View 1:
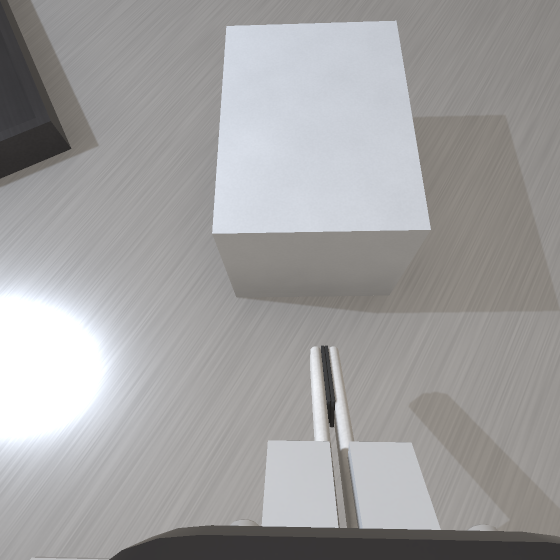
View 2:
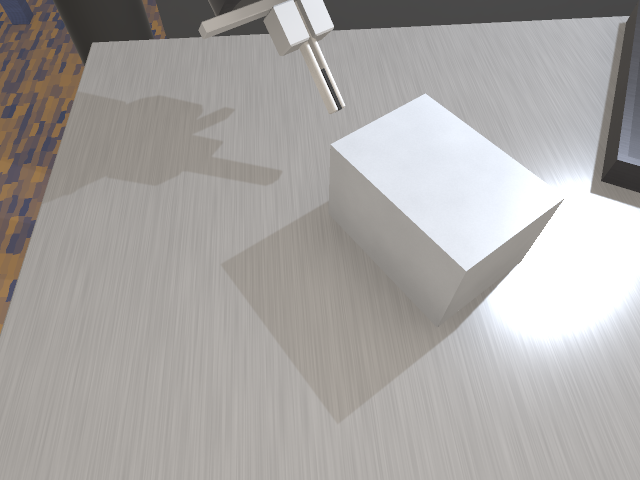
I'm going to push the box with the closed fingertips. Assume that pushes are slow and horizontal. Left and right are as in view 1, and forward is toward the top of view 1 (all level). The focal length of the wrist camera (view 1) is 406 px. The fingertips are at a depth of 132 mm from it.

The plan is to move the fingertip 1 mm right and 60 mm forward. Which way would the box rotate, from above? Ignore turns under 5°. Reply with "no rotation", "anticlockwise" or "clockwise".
no rotation
